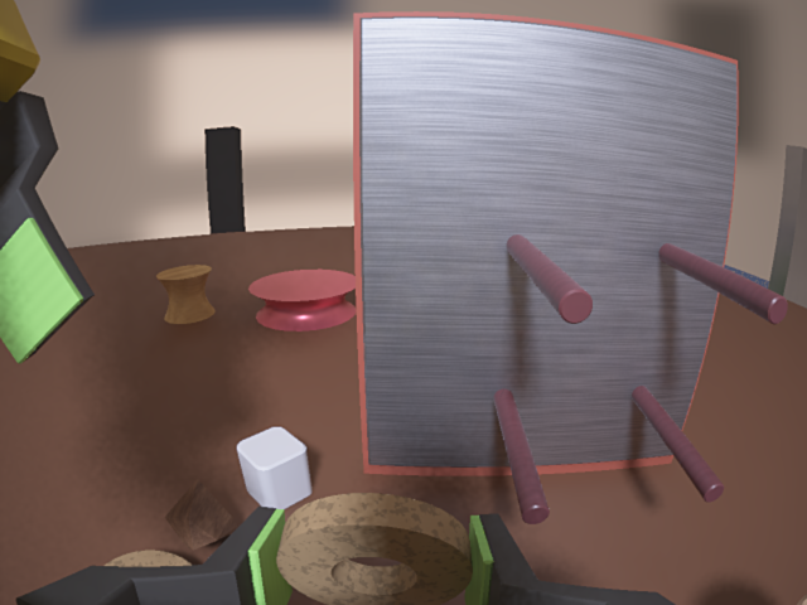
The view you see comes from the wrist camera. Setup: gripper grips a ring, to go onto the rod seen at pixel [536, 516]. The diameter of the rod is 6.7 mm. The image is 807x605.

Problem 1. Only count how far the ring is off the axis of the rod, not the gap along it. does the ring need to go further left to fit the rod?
no

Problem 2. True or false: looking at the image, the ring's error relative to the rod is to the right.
False

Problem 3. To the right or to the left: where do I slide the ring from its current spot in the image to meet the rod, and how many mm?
To the right, 36.1 mm

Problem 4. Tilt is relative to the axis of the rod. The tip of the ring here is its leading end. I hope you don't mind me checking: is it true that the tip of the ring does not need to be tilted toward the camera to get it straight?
Yes
